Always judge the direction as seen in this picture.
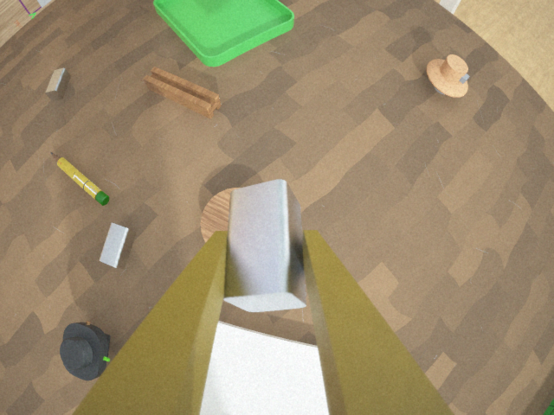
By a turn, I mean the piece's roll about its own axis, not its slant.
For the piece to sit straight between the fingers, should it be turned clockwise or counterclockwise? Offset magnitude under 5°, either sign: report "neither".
Clockwise
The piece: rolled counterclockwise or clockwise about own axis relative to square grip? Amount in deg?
20.6° counterclockwise
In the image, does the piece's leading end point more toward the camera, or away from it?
Away
